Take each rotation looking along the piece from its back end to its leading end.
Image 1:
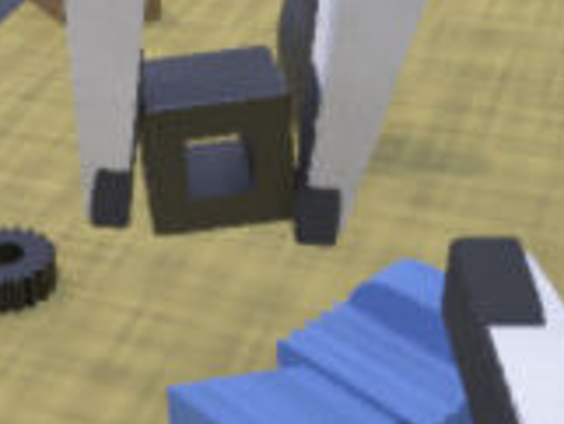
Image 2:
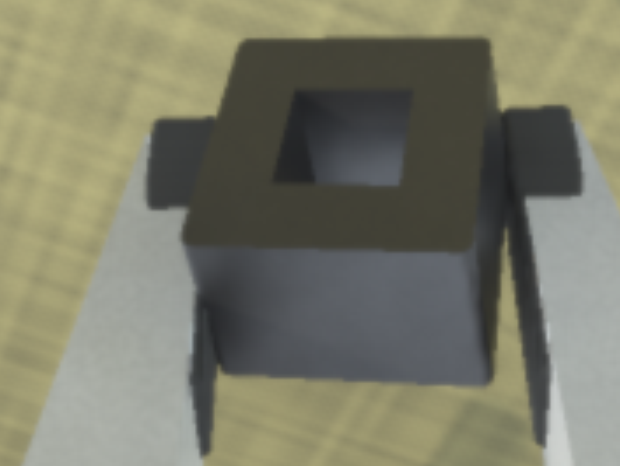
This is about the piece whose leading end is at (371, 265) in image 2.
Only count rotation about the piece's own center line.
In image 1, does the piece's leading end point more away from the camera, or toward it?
toward

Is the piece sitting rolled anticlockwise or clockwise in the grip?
clockwise
